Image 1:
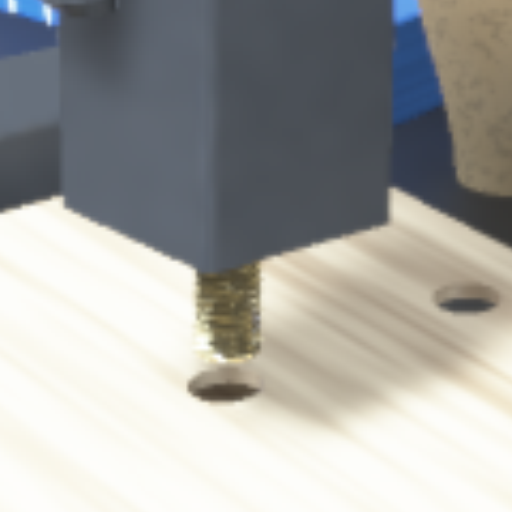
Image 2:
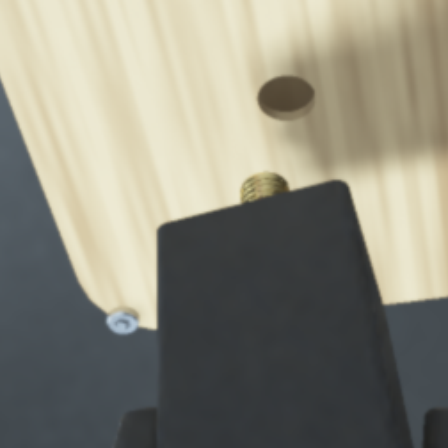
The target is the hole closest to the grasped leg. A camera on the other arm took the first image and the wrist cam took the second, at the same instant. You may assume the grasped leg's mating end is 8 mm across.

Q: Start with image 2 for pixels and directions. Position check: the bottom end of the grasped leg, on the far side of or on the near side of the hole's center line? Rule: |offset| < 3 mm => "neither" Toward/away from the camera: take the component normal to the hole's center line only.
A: far side
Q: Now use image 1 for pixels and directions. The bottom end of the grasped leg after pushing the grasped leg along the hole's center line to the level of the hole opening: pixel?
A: [232, 426]
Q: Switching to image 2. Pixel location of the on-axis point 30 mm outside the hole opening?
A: [291, 238]
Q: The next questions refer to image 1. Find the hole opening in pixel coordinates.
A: [225, 385]
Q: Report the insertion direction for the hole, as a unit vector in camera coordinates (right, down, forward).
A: [-0.05, 0.88, 0.48]
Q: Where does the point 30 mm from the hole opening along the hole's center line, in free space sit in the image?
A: [212, 161]
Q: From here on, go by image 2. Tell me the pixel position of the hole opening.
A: [286, 98]
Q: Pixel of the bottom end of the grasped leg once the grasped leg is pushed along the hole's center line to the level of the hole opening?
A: [264, 145]
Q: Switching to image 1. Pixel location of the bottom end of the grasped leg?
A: [227, 350]
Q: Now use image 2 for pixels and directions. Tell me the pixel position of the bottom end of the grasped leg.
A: [264, 190]
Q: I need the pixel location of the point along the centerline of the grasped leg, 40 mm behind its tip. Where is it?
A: [289, 401]
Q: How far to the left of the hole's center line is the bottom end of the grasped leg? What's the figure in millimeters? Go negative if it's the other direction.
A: +3.7
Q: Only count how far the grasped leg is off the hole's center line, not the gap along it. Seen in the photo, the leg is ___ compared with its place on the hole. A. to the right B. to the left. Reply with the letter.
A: B
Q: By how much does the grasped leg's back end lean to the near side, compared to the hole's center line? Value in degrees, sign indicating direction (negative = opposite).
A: +2
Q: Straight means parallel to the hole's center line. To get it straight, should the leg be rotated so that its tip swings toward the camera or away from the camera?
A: Toward the camera
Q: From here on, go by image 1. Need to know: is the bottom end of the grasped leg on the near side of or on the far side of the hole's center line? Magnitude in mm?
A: near side, 10.4 mm
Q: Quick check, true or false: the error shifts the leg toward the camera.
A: True
